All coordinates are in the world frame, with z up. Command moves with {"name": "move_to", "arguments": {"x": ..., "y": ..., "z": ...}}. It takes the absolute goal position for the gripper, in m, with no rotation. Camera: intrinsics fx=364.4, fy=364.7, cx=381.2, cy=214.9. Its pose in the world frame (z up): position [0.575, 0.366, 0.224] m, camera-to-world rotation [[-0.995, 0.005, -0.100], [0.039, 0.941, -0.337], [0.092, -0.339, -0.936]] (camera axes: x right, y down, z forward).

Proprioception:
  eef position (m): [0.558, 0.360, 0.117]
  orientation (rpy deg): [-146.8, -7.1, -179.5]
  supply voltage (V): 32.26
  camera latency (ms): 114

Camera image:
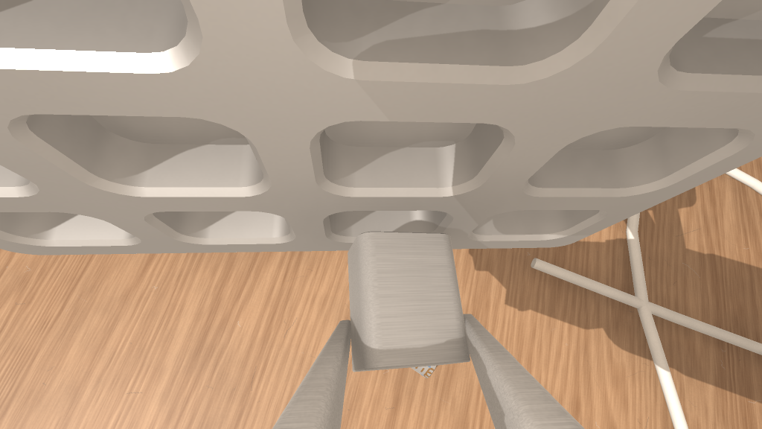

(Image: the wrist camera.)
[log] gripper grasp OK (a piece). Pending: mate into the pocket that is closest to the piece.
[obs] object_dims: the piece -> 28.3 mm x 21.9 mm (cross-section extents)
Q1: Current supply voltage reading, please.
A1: 32.26 V
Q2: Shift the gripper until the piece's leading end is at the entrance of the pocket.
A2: {"name": "move_to", "arguments": {"x": 0.561, "y": 0.355, "z": 0.116}}
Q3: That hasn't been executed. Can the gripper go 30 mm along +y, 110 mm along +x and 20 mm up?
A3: {"name": "move_to", "arguments": {"x": 0.668, "y": 0.390, "z": 0.137}}
